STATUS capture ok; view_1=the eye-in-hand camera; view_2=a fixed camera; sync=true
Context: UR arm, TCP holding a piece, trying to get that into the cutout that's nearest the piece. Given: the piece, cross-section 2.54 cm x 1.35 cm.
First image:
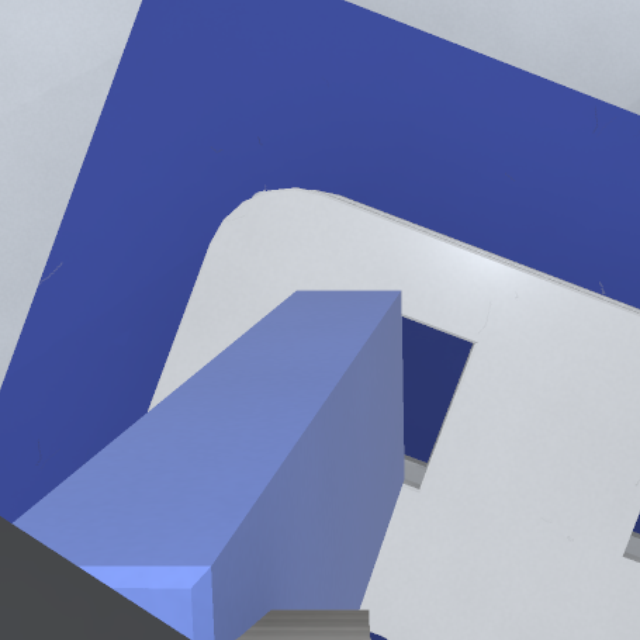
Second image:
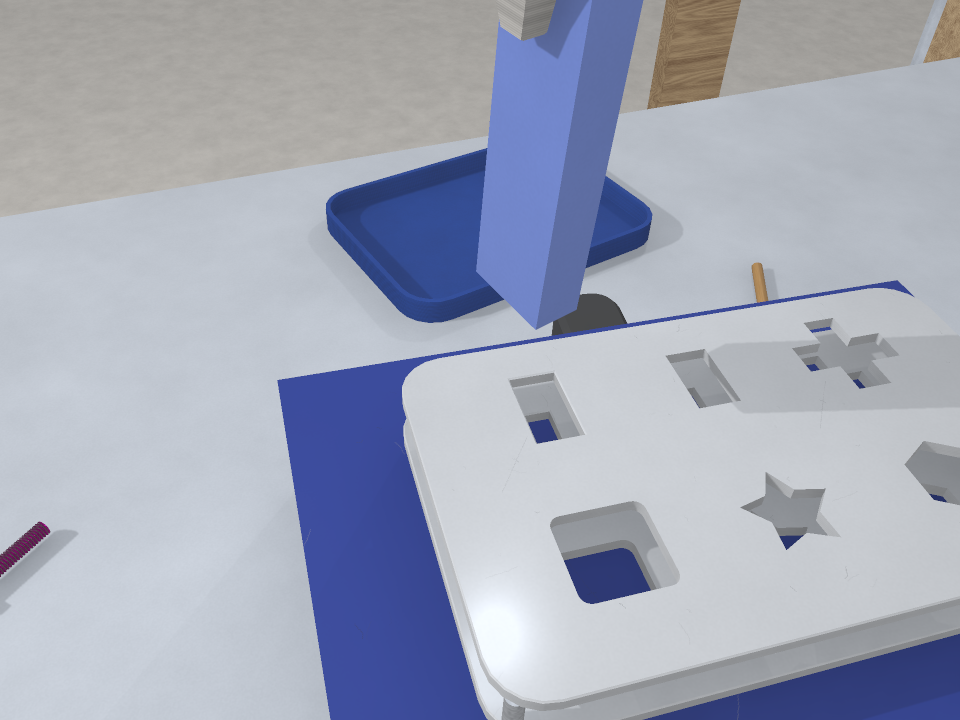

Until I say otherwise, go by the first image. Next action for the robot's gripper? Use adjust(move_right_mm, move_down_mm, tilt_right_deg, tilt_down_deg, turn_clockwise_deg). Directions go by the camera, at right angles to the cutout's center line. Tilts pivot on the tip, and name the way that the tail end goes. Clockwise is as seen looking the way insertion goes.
adjust(4.0, 8.6, 2, -6, 21)

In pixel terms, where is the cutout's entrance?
(406, 402)

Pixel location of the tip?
(352, 384)

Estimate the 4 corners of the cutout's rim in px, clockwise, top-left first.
(394, 313), (474, 344), (419, 490), (339, 460)

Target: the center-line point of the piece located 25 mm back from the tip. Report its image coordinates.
(315, 442)

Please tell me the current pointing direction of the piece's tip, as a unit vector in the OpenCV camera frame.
[0.00, -0.16, 0.99]

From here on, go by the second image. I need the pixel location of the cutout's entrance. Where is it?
(546, 405)

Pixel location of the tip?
(525, 292)

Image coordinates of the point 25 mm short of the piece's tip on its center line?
(536, 217)

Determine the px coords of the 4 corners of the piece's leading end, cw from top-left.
(480, 274), (515, 259), (571, 311), (535, 329)

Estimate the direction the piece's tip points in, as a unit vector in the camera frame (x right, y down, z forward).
[-0.07, 0.67, 0.74]

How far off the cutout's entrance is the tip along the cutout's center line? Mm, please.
36.9 mm

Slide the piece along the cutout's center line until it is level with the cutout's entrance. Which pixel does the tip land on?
(516, 393)

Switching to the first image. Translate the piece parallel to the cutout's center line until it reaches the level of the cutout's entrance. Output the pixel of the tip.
(382, 350)
